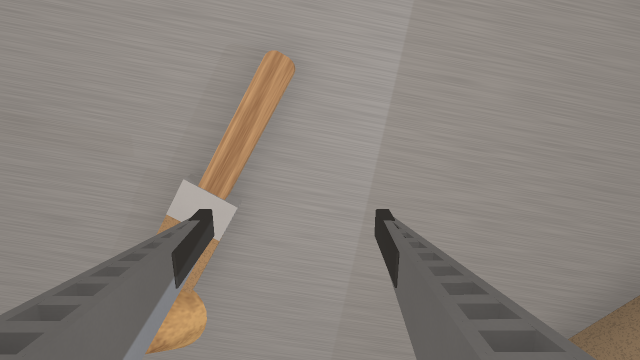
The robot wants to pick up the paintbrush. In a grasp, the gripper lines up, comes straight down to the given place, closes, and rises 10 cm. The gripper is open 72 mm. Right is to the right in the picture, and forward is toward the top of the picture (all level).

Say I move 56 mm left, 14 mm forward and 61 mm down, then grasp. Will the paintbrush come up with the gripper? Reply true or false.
true

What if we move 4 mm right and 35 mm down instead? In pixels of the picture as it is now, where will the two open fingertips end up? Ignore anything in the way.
[239, 198] and [370, 198]

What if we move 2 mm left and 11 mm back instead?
[211, 246] and [368, 245]
